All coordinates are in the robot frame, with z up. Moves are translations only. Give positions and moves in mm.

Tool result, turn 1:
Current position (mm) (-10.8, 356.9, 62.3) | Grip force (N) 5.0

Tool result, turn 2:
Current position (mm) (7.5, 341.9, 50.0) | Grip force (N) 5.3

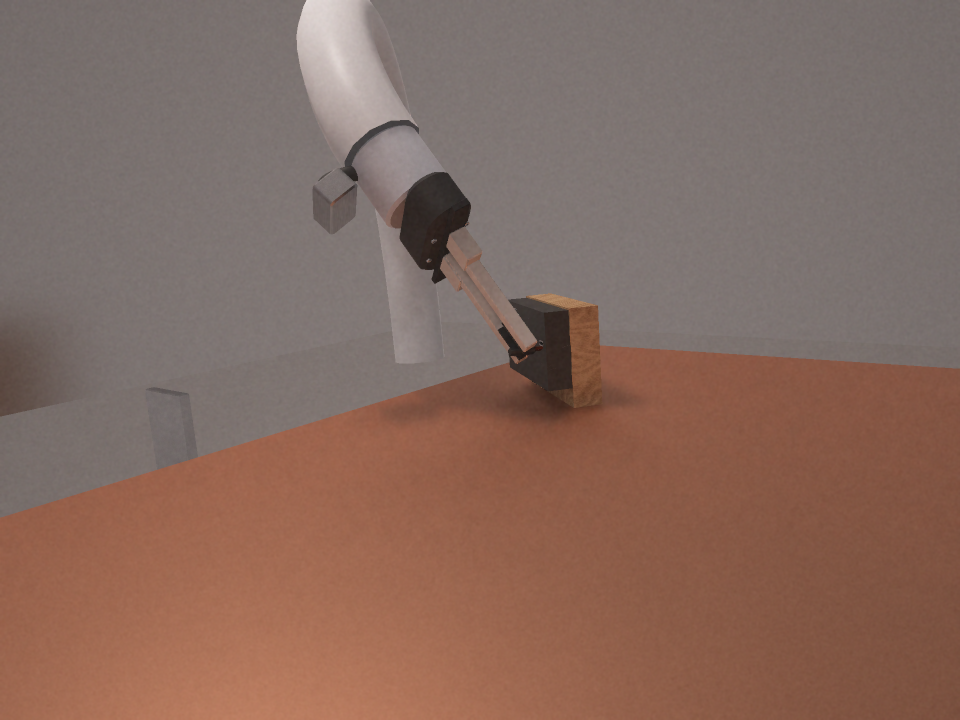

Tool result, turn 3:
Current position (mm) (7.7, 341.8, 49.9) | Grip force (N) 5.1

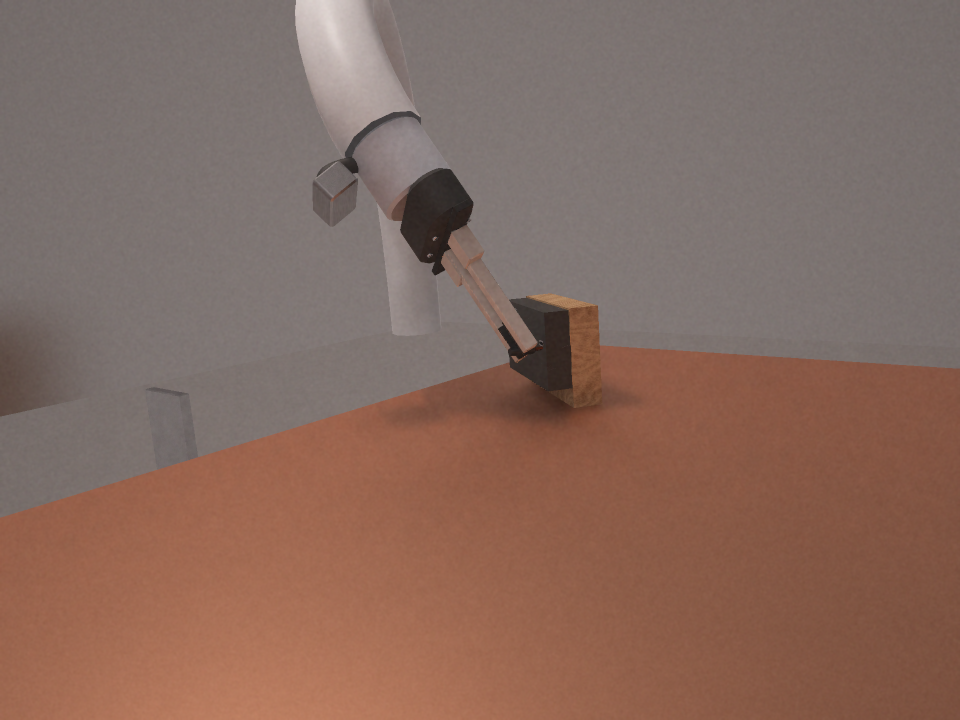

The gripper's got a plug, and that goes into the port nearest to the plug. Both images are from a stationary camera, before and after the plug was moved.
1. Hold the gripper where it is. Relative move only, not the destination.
(0.0, 0.0, 0.0)
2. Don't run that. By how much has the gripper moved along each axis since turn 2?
(0.2, -0.1, -0.1)
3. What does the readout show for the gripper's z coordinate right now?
49.9 mm
